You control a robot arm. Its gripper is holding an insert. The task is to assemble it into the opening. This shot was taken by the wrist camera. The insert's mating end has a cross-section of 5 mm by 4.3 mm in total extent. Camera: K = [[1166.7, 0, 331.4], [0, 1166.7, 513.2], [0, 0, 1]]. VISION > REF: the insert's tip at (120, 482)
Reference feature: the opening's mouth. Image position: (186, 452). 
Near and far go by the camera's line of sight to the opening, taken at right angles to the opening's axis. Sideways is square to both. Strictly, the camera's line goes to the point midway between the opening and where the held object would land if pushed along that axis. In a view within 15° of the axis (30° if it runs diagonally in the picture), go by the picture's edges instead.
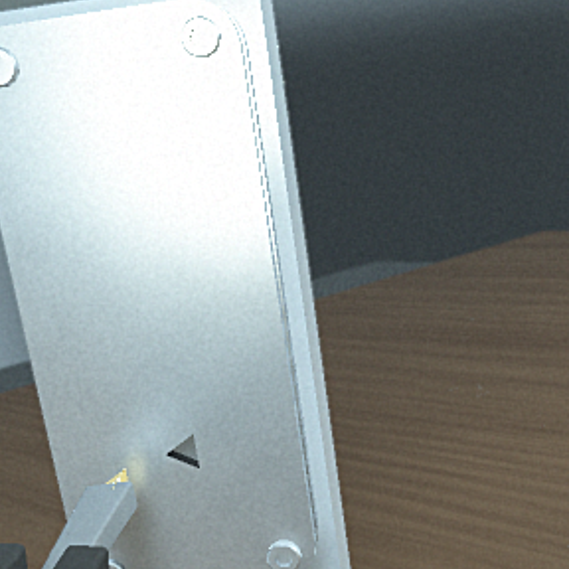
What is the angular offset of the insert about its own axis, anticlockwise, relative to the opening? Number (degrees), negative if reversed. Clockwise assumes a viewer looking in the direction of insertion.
1

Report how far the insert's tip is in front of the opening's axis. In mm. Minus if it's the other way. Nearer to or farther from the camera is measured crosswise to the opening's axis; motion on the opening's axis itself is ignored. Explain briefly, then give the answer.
Tip at (120, 482), opening at (186, 452)
Gap along the axis ≈ 1.8 mm
Pushed straight in, it lands at (122, 479)
Its miss has a component of 55.5 px away from the viewer
Scale that way ≈ 5.54 px/mm
Offset = 55.5 / 5.54 = 10.0 mm
Answer: -10.0
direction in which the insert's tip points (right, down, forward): [0.05, -0.38, 0.92]
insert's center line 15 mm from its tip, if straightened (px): (99, 514)
